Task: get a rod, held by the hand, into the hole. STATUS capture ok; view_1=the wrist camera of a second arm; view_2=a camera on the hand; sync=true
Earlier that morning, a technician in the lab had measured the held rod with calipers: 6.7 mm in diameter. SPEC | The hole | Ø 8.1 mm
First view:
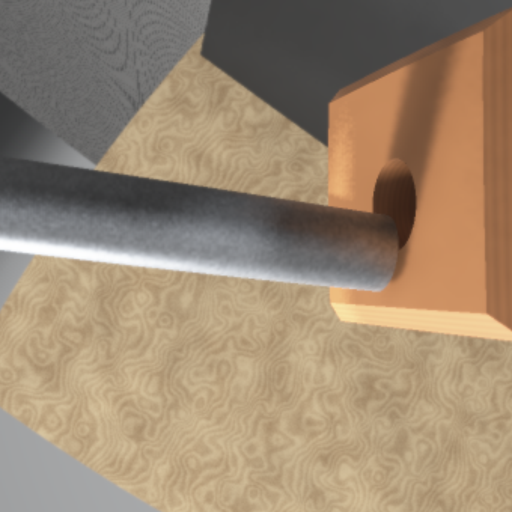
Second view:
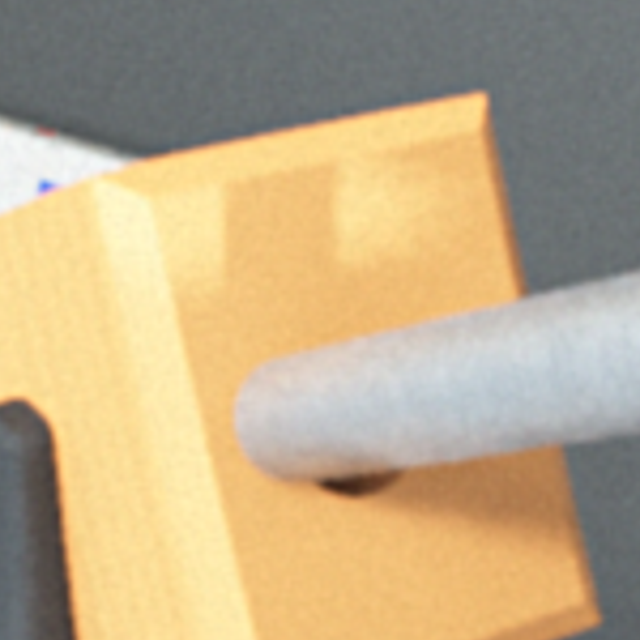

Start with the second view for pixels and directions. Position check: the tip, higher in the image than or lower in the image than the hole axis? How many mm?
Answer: higher, 0.4 mm
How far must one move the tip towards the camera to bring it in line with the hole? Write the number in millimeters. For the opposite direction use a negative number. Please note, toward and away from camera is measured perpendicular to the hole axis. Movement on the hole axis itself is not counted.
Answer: -4.3
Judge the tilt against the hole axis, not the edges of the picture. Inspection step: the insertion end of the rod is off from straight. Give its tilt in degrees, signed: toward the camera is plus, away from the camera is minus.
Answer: 7°
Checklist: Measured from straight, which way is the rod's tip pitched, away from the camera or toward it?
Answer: The tip is pitched 7° toward the camera.
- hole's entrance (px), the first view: (393, 205)
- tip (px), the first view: (381, 253)
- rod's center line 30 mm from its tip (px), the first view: (33, 207)
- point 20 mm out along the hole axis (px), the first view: (165, 201)
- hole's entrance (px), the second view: (354, 424)
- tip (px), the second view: (288, 420)
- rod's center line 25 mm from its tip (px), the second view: (585, 363)
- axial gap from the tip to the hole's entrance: 0.6 mm
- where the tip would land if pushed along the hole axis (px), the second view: (283, 421)
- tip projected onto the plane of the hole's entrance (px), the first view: (387, 253)
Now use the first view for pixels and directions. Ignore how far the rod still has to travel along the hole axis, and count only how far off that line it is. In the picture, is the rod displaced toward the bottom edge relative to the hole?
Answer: Yes
